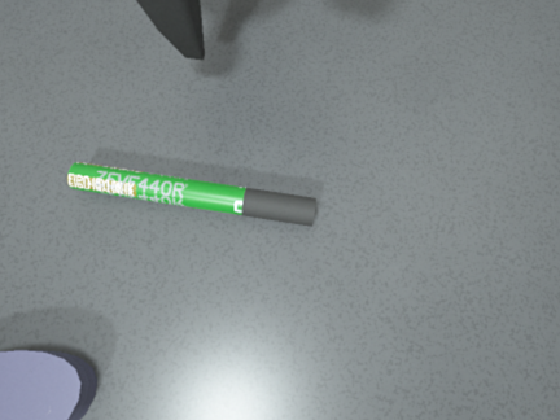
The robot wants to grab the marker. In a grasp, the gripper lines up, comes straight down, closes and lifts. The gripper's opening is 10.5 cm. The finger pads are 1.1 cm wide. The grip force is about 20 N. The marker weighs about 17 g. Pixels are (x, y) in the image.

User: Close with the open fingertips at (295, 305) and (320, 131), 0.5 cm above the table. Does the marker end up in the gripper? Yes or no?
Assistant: Yes
